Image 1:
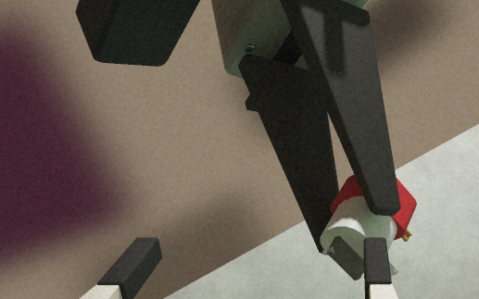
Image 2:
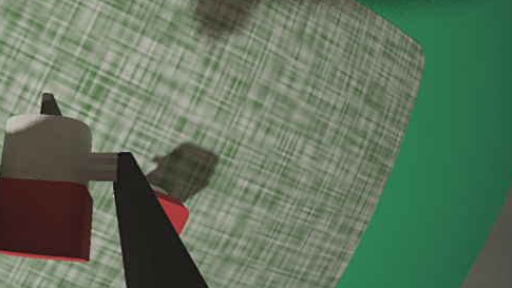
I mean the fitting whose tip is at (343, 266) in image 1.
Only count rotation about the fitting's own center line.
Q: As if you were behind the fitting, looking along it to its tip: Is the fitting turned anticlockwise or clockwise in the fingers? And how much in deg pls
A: anticlockwise, 11°
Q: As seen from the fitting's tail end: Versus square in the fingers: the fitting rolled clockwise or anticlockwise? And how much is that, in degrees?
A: anticlockwise, 11°
